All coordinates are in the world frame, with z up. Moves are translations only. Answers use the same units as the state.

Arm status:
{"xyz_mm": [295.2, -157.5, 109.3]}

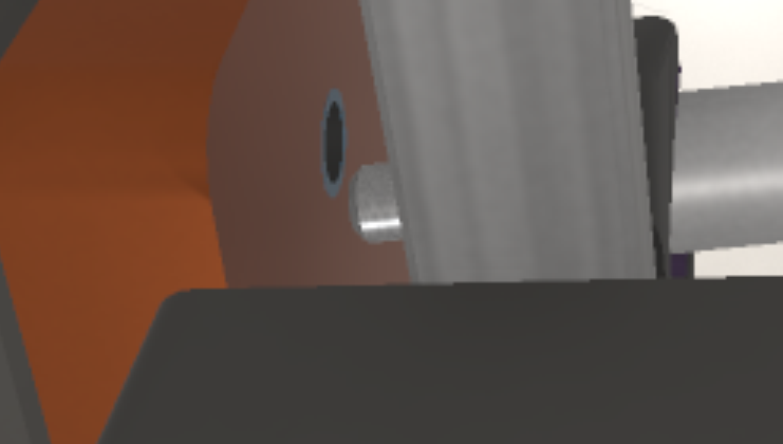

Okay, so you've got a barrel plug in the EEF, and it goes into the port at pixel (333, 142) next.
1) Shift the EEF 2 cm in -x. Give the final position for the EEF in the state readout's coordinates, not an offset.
[275.2, -157.5, 109.3]
